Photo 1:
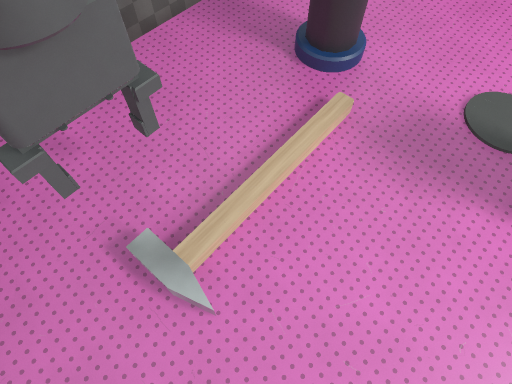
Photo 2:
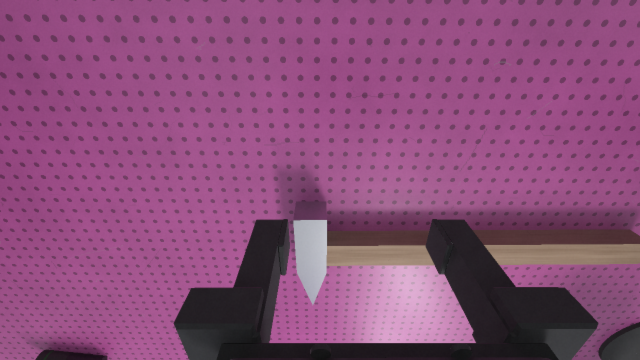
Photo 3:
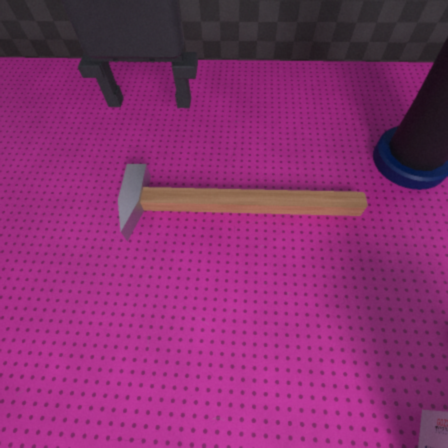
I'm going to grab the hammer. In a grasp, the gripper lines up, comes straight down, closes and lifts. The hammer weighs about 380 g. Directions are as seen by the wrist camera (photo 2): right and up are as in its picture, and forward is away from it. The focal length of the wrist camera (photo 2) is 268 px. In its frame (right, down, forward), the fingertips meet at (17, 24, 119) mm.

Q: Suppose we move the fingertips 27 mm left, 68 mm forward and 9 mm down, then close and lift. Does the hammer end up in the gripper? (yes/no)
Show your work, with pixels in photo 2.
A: Open fingertips: (261, 226) and (350, 226)
Their height above the table: 26 mm
Way in: clear.
Between the pads: nothing. They close 3 mm short of it.
Answer: no

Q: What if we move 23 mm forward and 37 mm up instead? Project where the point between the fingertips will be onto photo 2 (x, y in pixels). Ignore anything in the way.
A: (352, 154)

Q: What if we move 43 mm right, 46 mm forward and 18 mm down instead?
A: (417, 247)

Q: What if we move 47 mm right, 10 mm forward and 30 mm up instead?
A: (452, 167)

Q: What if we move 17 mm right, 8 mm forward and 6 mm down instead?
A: (392, 242)

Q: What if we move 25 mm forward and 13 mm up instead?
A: (352, 199)

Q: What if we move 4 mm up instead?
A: (358, 223)

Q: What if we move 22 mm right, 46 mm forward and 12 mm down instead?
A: (383, 237)

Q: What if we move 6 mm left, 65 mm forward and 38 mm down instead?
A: (336, 270)
